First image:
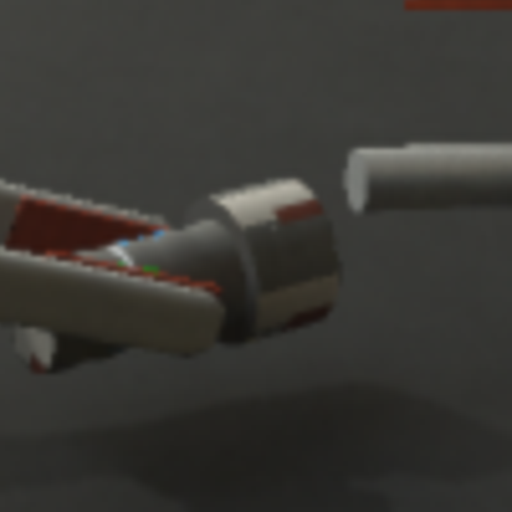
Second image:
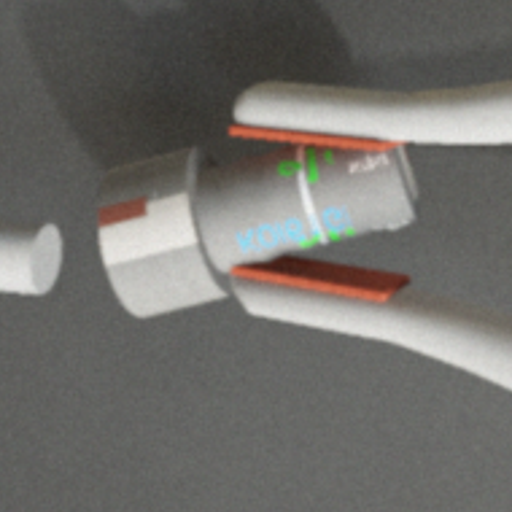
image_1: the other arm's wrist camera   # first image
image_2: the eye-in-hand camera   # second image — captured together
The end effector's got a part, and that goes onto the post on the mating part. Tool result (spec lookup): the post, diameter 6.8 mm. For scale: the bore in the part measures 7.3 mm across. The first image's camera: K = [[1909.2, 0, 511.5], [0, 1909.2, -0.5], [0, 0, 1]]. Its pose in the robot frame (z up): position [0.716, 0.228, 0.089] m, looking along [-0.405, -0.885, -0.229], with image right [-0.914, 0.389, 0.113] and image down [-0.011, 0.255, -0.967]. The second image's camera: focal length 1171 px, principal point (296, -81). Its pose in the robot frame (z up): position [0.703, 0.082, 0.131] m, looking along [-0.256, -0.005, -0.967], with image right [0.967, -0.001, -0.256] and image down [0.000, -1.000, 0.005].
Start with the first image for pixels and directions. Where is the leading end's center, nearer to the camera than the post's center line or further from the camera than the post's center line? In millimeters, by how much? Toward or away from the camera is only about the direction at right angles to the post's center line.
Further, 2.8 mm
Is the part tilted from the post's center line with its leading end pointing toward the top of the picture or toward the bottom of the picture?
Up
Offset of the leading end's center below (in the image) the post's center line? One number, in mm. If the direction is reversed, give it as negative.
7.2
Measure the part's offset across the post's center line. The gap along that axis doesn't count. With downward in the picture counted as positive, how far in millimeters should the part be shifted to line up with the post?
-7.2 mm
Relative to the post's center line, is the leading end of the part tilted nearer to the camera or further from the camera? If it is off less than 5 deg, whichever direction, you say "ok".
Further
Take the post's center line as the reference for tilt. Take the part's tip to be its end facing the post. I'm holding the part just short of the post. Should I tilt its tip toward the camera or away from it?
Toward the camera.
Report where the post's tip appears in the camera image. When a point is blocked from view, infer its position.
(356, 180)
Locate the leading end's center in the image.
(299, 250)
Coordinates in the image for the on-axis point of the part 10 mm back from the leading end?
(218, 272)
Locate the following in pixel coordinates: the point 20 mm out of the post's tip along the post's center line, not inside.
(171, 185)
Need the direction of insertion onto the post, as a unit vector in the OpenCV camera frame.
[0.91, 0.01, 0.41]
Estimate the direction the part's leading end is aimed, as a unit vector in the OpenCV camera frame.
[0.77, -0.14, 0.62]
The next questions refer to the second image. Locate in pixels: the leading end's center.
(127, 242)
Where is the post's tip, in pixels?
(46, 258)
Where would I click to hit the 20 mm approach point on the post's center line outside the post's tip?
(232, 274)
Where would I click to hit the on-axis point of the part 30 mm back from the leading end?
(395, 172)
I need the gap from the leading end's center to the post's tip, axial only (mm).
5.6 mm
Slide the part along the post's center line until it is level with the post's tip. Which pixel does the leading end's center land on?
(79, 238)
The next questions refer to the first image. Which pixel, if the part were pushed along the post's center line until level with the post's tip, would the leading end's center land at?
(349, 248)
